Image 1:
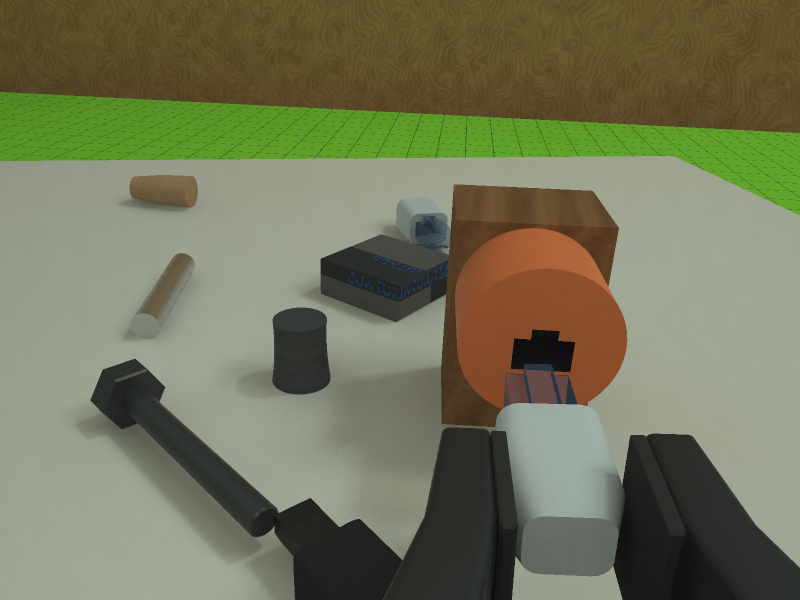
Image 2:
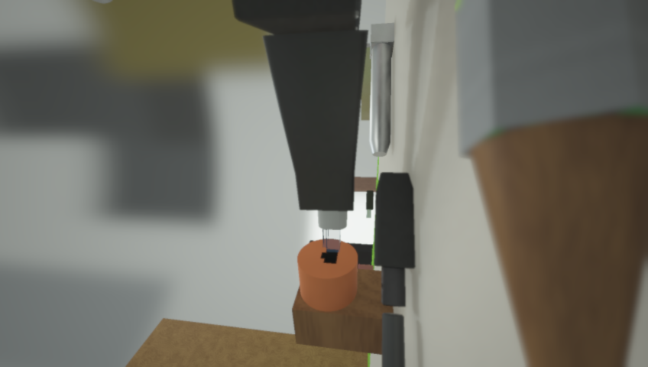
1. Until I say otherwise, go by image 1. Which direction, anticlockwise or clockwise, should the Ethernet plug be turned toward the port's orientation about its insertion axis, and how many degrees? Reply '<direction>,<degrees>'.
clockwise,3

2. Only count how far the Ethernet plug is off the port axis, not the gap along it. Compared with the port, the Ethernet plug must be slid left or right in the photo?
Right

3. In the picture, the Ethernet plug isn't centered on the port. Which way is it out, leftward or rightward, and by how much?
Leftward, 2.8 mm

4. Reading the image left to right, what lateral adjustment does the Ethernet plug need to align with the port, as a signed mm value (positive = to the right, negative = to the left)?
+2.8 mm

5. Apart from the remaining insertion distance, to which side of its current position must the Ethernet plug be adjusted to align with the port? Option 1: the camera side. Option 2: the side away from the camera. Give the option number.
1

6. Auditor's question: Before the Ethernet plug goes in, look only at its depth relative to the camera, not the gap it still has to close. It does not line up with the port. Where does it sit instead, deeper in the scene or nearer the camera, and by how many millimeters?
Deeper in the scene, 1.2 mm

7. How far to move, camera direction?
1.2 mm toward the camera.
